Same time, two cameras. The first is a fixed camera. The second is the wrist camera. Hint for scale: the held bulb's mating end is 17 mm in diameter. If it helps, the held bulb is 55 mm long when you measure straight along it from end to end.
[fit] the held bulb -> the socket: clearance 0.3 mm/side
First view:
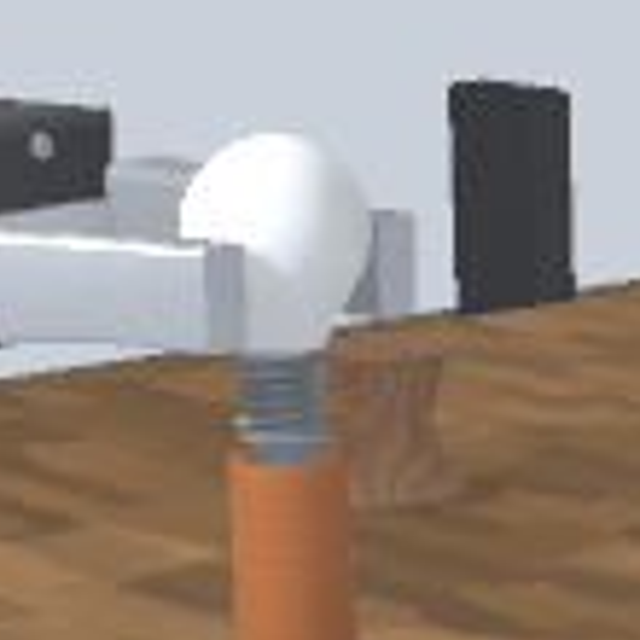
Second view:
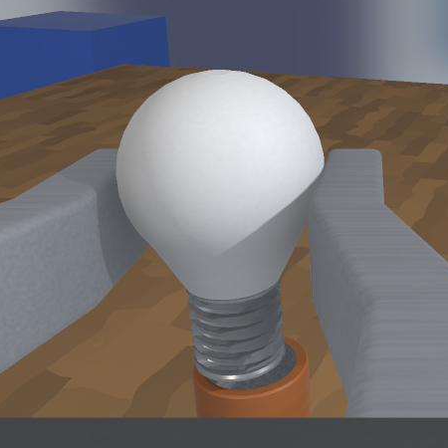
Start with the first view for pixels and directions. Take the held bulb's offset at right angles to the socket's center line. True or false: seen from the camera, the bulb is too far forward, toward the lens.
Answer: False
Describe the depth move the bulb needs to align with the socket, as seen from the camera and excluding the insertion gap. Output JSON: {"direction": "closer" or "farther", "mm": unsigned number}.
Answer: {"direction": "closer", "mm": 3}
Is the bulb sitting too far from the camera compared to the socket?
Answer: Yes
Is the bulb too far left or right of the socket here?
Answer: left
